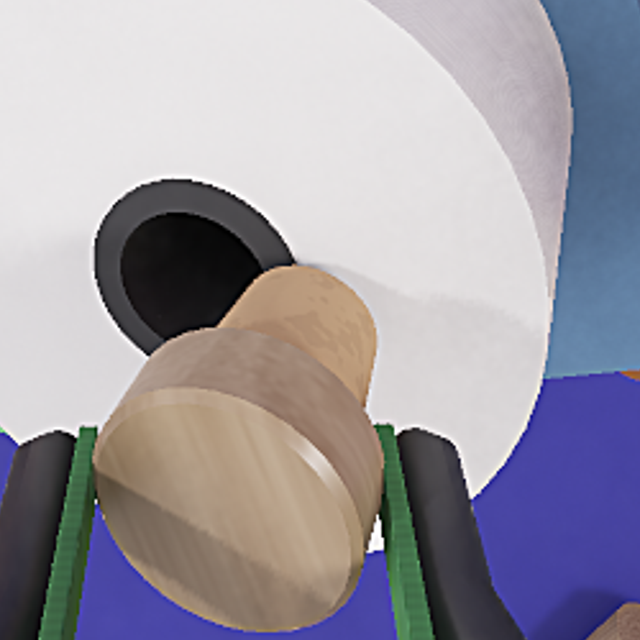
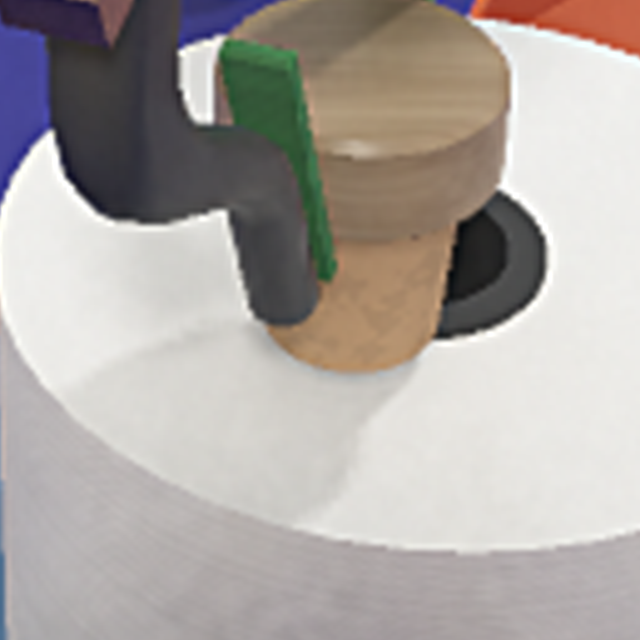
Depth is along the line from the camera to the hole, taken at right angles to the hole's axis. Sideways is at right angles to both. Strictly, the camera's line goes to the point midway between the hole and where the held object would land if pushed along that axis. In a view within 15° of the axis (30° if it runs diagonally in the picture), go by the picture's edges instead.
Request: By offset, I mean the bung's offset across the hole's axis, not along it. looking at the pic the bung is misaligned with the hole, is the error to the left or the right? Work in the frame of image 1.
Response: to the right
